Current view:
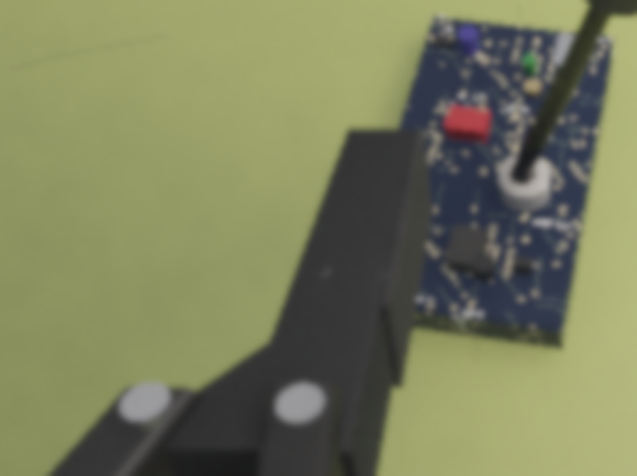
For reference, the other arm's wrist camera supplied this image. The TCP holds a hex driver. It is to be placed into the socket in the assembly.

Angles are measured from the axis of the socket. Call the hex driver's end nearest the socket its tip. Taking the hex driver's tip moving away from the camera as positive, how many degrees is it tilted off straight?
2°
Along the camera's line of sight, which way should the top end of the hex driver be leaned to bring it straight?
Away from the camera
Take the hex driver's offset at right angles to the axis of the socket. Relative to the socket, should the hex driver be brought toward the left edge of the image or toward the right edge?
It should be brought toward the right edge.
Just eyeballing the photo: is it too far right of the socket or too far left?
It's too far left.
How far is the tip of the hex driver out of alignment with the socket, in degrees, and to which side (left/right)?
17 degrees, left
